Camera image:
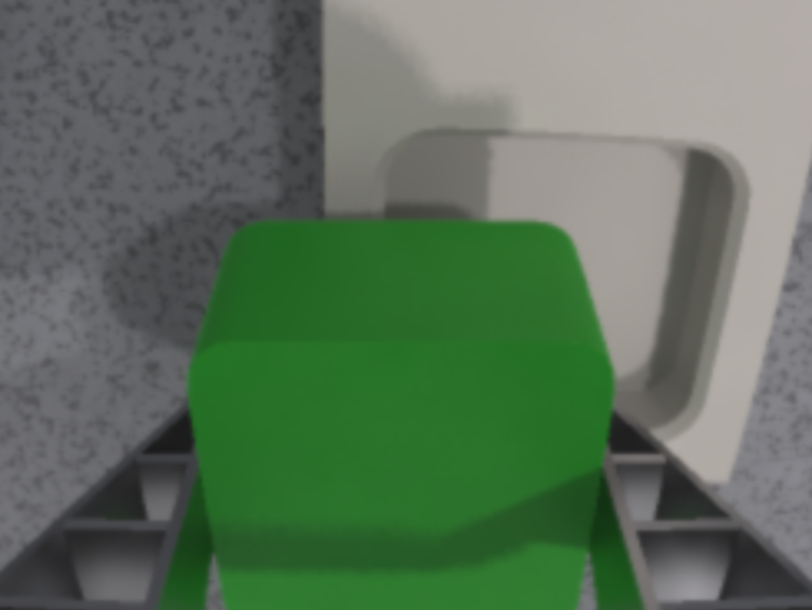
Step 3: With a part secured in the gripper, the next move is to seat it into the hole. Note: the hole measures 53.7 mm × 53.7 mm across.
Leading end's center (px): (400, 369)
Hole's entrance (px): (553, 303)
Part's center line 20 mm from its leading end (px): (401, 454)
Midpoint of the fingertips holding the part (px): (401, 412)
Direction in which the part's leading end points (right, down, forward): [0.00, -0.61, 0.79]
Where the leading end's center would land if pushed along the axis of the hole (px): (400, 331)
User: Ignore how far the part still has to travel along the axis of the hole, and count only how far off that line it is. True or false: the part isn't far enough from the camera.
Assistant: False
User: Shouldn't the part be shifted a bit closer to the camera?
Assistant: Yes
